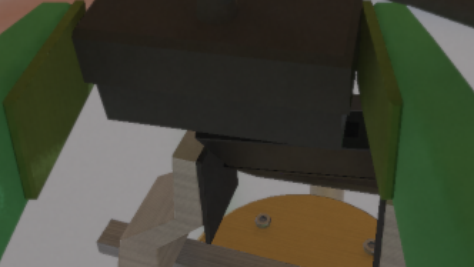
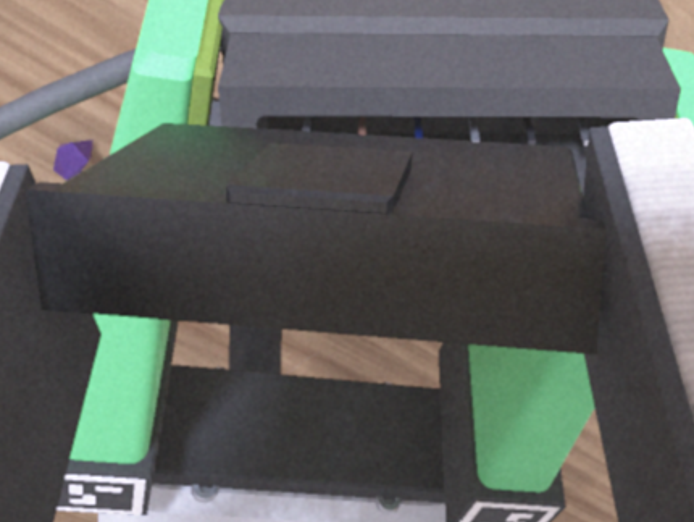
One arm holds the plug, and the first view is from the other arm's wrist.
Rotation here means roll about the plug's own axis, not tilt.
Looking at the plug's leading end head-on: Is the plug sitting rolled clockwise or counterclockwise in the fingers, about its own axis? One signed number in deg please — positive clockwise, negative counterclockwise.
-6

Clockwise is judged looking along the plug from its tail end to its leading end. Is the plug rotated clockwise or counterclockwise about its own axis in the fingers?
Clockwise

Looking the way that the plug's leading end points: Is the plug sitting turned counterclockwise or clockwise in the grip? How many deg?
Clockwise, 6°

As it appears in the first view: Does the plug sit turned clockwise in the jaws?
No
